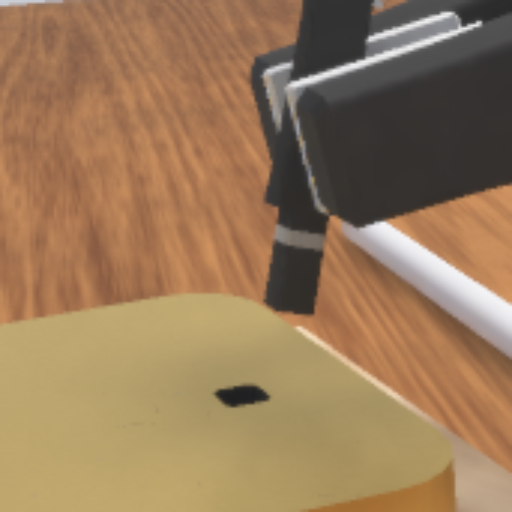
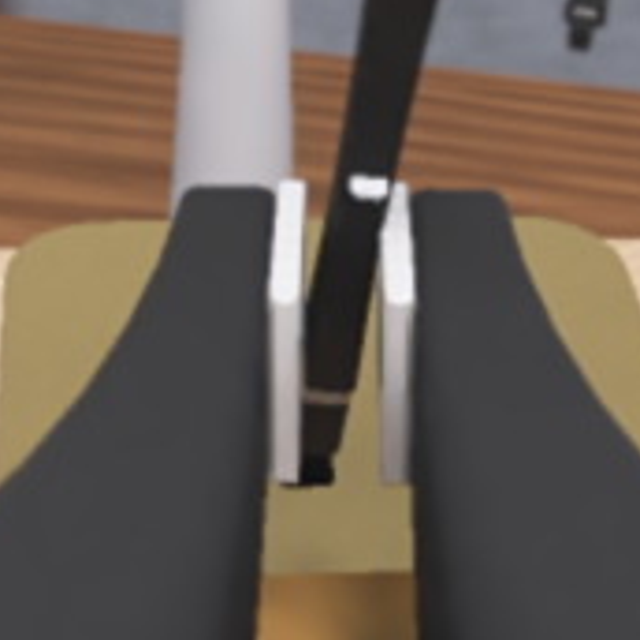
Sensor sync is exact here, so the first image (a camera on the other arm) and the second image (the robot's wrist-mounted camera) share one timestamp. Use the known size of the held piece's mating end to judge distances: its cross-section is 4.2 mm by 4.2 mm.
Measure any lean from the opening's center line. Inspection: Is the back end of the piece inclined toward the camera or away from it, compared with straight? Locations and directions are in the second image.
The back end is inclined 15.4° toward the camera.
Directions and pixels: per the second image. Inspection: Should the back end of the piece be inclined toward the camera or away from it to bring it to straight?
The back end should be inclined 15.4° away from the camera.
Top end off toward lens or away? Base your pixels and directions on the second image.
toward
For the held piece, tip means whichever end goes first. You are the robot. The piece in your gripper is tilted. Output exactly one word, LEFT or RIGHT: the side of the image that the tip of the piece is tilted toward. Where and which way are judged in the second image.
LEFT
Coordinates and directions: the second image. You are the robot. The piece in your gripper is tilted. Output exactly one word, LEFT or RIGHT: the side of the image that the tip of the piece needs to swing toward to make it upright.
RIGHT
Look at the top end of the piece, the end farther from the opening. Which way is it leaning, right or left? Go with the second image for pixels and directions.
Right
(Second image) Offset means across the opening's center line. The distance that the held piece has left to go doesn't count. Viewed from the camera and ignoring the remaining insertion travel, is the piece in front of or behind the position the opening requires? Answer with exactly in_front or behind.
in_front
